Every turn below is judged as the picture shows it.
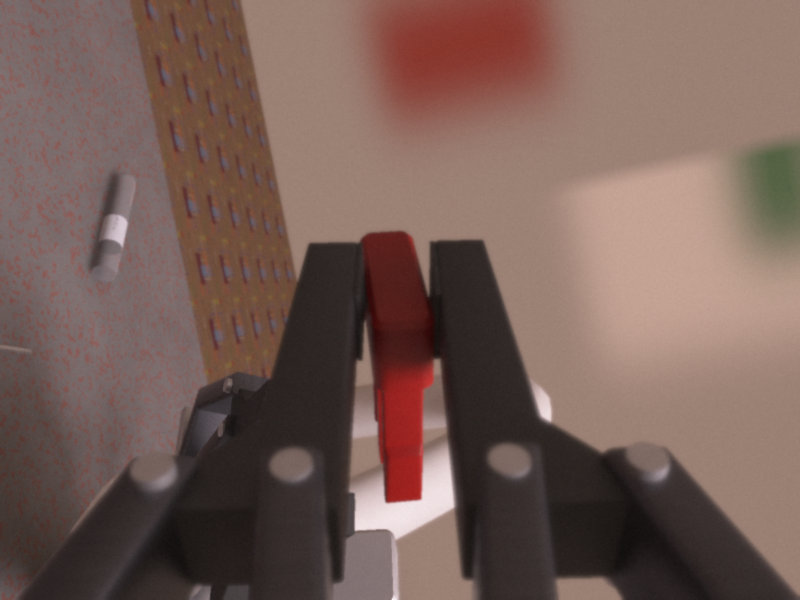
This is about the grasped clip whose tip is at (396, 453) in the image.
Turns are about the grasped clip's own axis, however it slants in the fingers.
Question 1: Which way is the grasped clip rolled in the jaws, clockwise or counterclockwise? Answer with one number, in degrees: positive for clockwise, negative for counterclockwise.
-6
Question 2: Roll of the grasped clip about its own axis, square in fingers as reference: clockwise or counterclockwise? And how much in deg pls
Counterclockwise, 6 degrees
